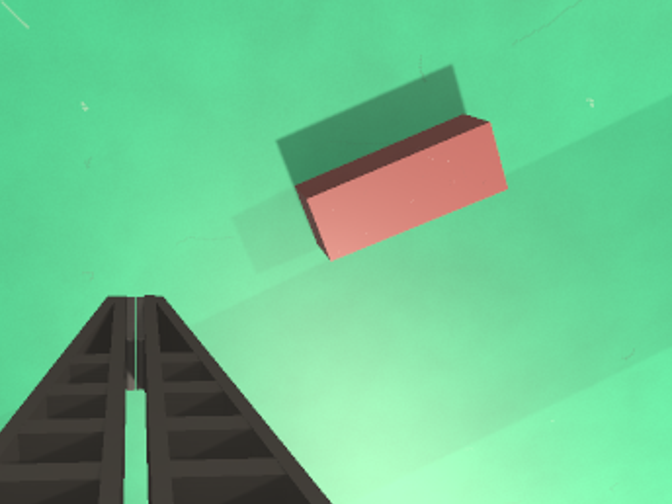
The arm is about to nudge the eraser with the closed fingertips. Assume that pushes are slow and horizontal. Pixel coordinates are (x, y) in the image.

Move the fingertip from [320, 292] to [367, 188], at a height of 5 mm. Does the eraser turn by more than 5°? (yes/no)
yes
